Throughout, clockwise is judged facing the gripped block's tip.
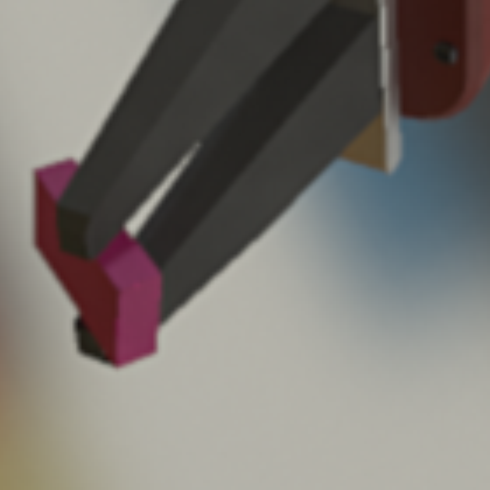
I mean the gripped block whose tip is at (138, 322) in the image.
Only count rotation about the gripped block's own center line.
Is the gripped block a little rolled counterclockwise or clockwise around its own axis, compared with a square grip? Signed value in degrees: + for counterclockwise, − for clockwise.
-9
